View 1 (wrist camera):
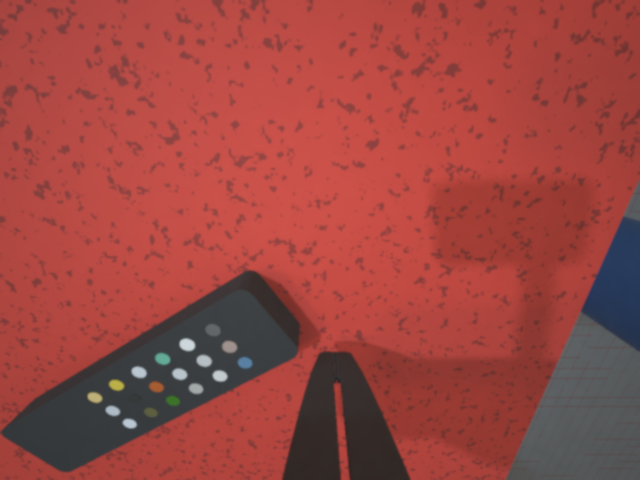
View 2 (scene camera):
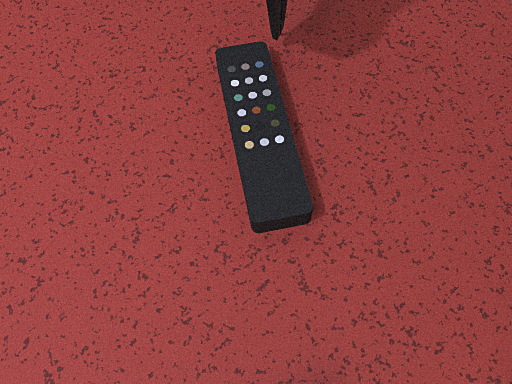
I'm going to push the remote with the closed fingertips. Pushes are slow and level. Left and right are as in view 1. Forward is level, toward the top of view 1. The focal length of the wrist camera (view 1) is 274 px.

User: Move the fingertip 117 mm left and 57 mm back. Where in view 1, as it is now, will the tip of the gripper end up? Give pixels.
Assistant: (134, 431)

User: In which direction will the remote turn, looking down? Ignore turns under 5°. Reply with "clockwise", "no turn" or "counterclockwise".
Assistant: no turn

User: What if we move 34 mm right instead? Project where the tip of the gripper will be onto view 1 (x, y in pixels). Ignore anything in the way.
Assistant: (400, 353)

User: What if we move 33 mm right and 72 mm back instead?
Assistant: (385, 444)

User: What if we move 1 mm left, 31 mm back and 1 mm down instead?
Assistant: (332, 395)

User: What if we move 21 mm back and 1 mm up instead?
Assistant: (334, 385)
